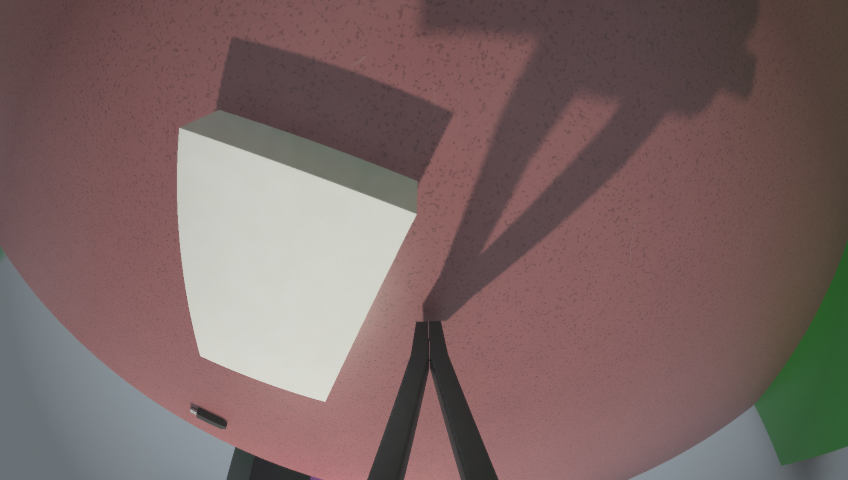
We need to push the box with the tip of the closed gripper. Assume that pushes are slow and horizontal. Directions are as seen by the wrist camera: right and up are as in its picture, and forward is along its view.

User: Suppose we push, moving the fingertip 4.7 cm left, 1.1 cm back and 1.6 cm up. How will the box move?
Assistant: It slides along with almost no turn.

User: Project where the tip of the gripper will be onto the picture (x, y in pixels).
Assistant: (318, 298)

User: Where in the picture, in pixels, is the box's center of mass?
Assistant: (272, 293)

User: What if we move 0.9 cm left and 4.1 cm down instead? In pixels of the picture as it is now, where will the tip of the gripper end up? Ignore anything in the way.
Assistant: (409, 407)
